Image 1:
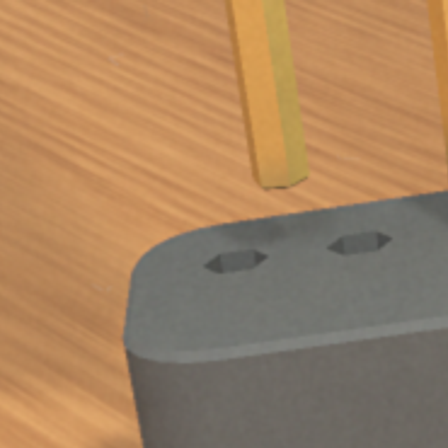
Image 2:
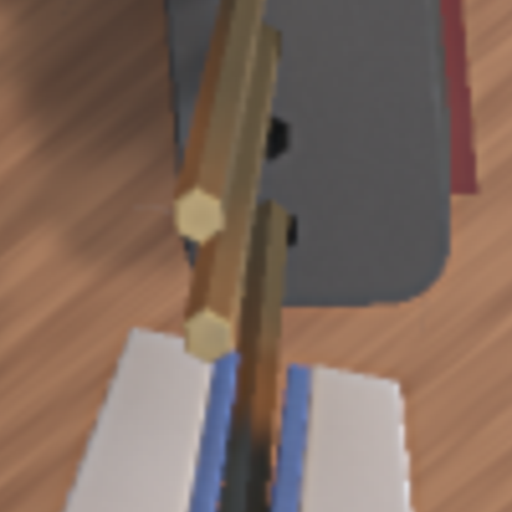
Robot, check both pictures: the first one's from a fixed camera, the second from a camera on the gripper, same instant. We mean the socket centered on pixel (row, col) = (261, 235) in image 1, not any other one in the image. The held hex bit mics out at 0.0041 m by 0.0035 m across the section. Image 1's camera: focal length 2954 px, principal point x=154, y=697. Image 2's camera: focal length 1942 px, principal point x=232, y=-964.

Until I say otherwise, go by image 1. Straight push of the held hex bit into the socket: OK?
Not yet. Roll the held hex bit 12° counterclockwise, as seen from its tail end. Shift the held hex bit 4 mm left. Then slide it straight in.
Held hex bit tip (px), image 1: x=281, y=180
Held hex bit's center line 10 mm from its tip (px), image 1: x=260, y=41
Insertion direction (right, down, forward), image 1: [0.17, 0.87, 0.46]
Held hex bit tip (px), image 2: x=268, y=219
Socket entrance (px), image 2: x=275, y=229
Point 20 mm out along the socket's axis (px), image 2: x=256, y=365
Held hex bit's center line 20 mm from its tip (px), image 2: x=256, y=357
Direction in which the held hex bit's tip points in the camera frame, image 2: [0.07, 0.03, 1.00]
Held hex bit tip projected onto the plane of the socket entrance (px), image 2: x=273, y=186
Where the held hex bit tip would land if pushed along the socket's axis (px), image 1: x=293, y=253
